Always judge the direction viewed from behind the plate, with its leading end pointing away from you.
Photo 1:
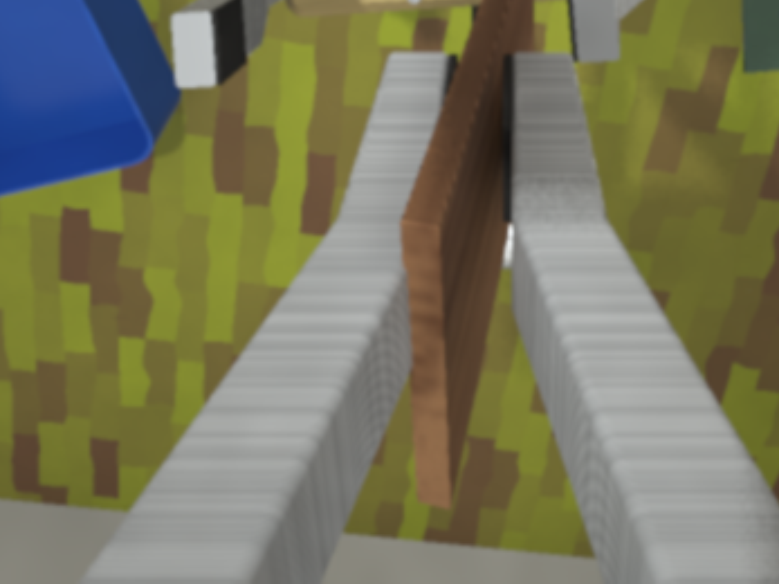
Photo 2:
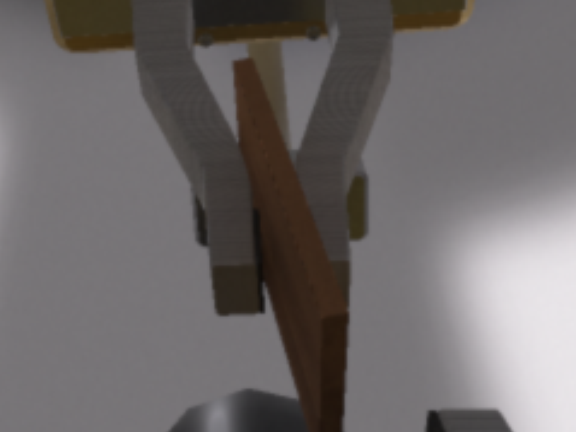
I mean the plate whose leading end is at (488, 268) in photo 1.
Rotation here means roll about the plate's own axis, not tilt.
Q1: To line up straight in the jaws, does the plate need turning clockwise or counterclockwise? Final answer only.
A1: Counterclockwise
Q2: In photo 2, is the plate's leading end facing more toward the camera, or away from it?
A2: Toward
